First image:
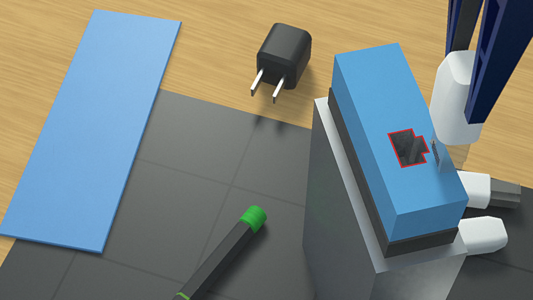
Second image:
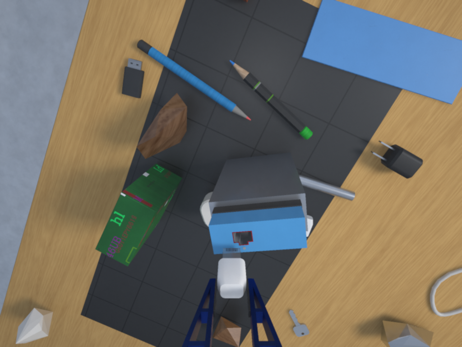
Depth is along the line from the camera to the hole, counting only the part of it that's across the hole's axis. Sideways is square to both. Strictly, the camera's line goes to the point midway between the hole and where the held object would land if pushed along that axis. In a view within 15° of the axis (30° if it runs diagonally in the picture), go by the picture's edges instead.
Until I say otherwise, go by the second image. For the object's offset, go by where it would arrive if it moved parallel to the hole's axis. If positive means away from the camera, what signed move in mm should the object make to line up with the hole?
-10.5 mm
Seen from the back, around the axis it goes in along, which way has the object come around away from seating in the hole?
Clockwise
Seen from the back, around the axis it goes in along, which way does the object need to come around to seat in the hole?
Counterclockwise
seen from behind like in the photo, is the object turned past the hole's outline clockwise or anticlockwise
clockwise
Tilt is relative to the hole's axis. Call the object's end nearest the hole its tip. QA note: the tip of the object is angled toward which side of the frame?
Left
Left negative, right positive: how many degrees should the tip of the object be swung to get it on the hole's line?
5.8°
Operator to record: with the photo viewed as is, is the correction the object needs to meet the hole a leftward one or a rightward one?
Rightward
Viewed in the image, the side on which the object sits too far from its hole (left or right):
Left
